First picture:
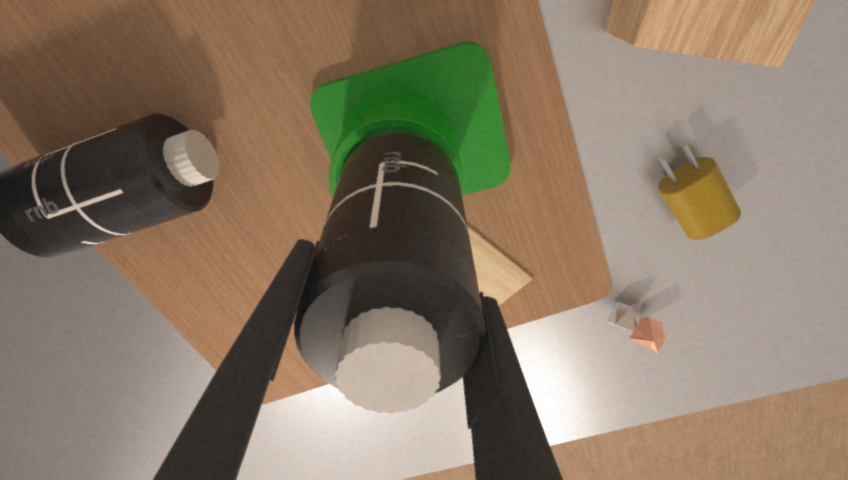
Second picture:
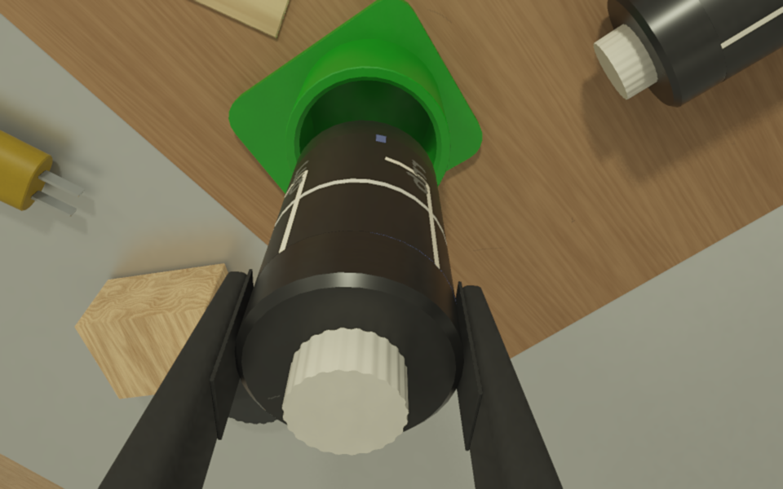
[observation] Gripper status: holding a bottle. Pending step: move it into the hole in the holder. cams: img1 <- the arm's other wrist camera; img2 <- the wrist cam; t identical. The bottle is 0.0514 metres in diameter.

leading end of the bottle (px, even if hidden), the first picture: (399, 189)
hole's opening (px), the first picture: (395, 184)
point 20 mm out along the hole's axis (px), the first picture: (394, 204)
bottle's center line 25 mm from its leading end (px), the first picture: (398, 218)
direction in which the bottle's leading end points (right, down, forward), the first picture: [-0.02, -0.54, 0.84]
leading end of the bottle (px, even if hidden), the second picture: (365, 186)
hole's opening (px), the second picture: (368, 150)
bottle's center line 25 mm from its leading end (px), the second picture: (362, 222)
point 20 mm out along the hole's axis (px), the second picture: (366, 173)
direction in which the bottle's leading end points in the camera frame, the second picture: [0.00, -0.54, 0.84]
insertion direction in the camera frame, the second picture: [-0.01, -0.54, 0.84]
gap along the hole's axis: 17.5 mm
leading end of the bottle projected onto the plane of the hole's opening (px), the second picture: (366, 166)
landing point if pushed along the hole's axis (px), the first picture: (401, 172)

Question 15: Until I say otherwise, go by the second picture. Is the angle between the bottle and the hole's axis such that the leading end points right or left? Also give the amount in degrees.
0.3 degrees right

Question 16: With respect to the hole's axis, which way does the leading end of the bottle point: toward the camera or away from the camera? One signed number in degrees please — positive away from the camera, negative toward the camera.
0.0

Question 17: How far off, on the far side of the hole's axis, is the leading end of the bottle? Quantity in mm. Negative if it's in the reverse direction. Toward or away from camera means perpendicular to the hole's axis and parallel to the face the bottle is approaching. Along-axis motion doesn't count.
6.6
